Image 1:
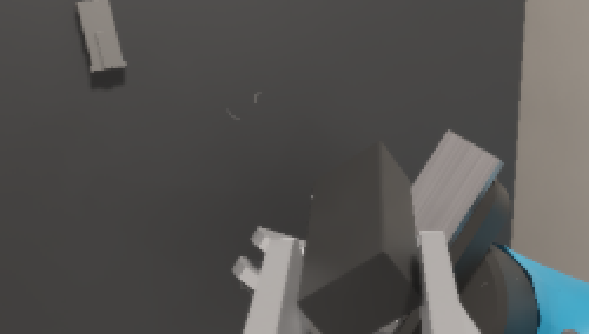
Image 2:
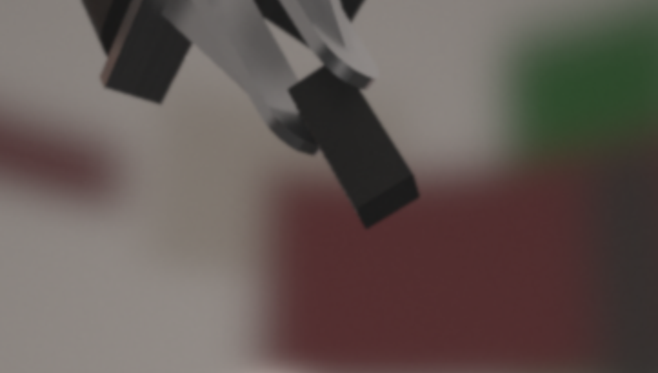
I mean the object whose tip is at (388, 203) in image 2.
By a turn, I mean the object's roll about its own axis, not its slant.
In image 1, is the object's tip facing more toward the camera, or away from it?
away
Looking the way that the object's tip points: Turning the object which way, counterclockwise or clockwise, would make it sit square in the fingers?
clockwise
